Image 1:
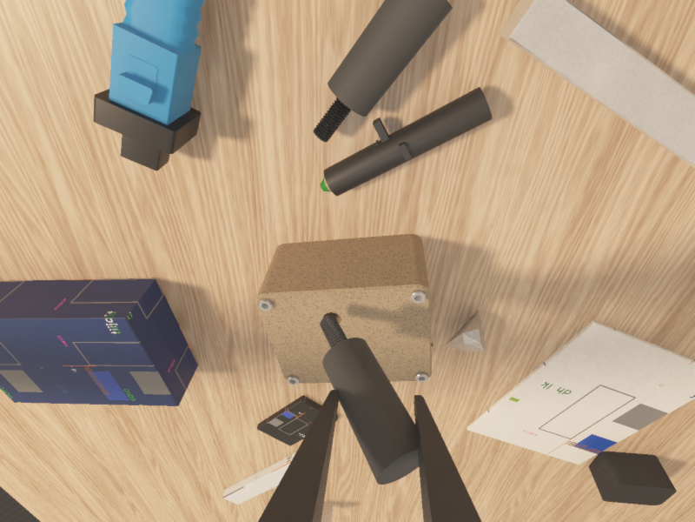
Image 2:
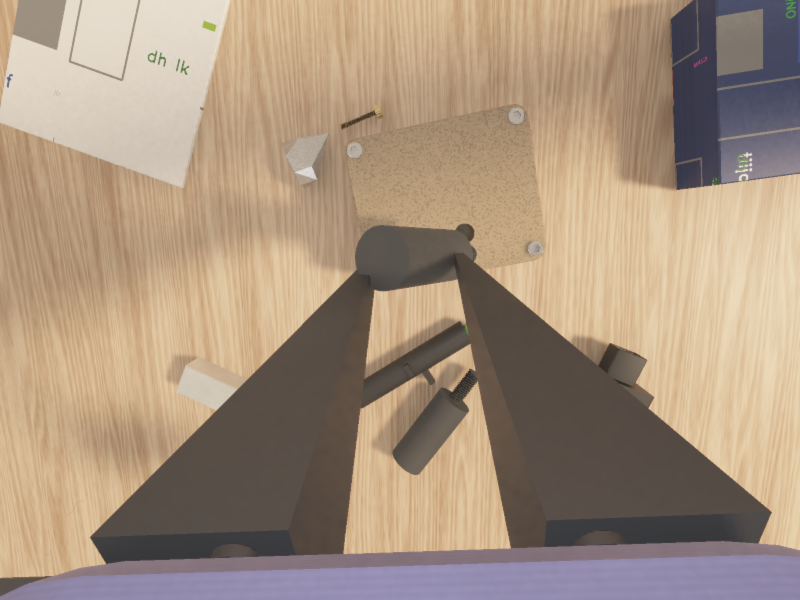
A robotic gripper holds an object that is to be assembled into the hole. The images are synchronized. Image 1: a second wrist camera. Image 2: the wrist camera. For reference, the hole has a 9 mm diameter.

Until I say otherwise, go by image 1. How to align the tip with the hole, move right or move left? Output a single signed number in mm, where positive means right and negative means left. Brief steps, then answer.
Tip at [327, 321], hole at [332, 319]
Gap along the axis ≈ 9.9 mm
Pushed straight in, it lands at [330, 305]
Its miss has a component of 3.9 px left
Scale that way ≈ 2.12 px/mm
Offset = 3.9 / 2.12 = 1.8 mm
=> +1.8

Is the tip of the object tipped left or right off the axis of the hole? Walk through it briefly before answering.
Tip at [327, 321]
50 mm back along its center line: [380, 422]
If it were straight, that would be at [309, 429]
The difference has a component of 70.2 px right
At about 2.9 px/mm, that's 70.2 / 2.9 = 24.2 mm
Its rear end leans asin(24.2 / 50) = 29° that way, so its tip points left
=> left

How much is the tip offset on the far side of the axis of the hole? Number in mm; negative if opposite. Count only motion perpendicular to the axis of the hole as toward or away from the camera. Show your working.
Tip at [327, 321], hole at [332, 319]
Gap along the axis ≈ 9.9 mm
Pushed straight in, it lands at [330, 305]
Its miss has a component of 12.9 px towards the camera
Scale that way ≈ 1.51 px/mm
Offset = 12.9 / 1.51 = 8.5 mm
=> -8.5
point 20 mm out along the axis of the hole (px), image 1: [326, 352]
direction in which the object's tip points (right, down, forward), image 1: [-0.41, -0.59, 0.70]
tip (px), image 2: [468, 254]
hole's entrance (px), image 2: [464, 233]
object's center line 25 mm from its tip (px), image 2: [442, 255]
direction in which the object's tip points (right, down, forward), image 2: [0.53, -0.10, 0.84]
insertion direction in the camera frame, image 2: [0.06, -0.16, 0.98]
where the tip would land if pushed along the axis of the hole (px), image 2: [466, 252]
